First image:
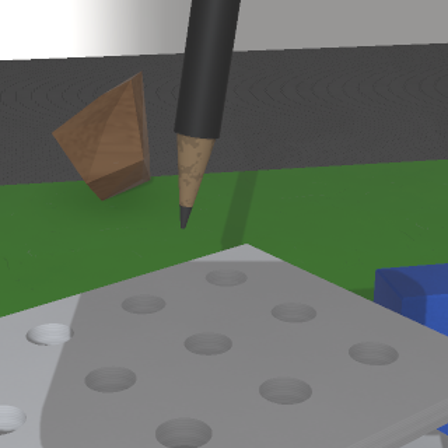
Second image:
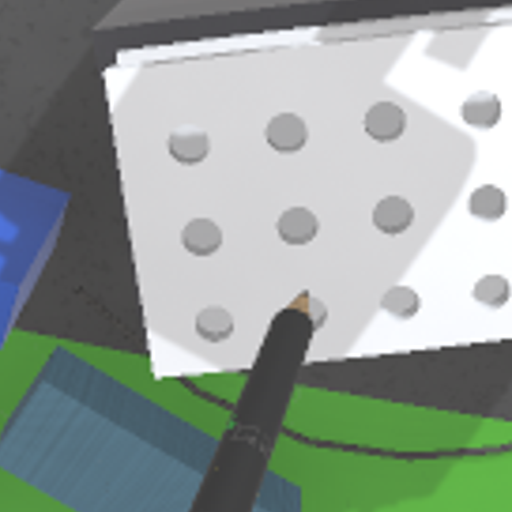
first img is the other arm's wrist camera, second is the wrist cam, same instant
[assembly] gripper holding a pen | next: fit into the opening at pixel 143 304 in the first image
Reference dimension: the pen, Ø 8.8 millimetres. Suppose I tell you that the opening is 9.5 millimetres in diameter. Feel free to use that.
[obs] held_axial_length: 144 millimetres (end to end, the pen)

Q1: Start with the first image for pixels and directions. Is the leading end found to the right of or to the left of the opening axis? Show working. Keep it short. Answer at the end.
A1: Leading end at (182, 228), opening at (143, 304)
Gap along the axis ≈ 22.1 mm
Pushed straight in, it lands at (184, 330)
Its miss has a component of 40.0 px right
Scale that way ≈ 4.83 px/mm
Offset = 40.0 / 4.83 = 8.3 mm
Answer: right

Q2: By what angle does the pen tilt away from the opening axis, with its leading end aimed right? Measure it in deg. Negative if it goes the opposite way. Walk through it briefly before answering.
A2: Leading end at (182, 228)
30 mm back along its center line: (205, 72)
If it were straight, that would be at (180, 73)
The difference has a component of 25.5 px right
At about 5.48 px/mm, that's 25.5 / 5.48 = 4.7 mm
Its rear end leans asin(4.7 / 30) = 9° that way, so its leading end points left
Answer: -9

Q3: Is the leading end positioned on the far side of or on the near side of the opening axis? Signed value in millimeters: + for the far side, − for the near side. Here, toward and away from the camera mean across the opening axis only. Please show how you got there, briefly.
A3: The first image: leading end at (182, 228), opening at (143, 304)
The second image: leading end at (305, 291), opening at (307, 314)
Let g be the gap along the axis, d the offset away from the first image's camera, and s the offset to the right in the first image
s ≈ 8.3 mm
In the first image it looks 14.4 mm out along the axis: 0.9 g + 0.43 d - 0.01 s = 14.4
In the second image it looks -4.9 mm out along the axis: 0.4 g + 0.76 d - 0.51 s = -4.9
Solving: g = 22.1 mm, d = -12.5 mm
Answer: -12.5

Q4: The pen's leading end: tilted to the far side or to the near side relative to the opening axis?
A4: near side
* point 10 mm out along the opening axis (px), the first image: (142, 261)
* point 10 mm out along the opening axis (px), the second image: (308, 331)
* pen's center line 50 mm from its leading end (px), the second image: (263, 403)
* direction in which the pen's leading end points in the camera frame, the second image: [0.24, -0.31, 0.92]
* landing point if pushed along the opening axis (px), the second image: (302, 255)

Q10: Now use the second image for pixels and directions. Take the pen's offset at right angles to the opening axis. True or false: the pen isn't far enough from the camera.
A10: True

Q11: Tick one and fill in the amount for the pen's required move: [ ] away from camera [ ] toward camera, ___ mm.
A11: Away from camera, 15.1 mm
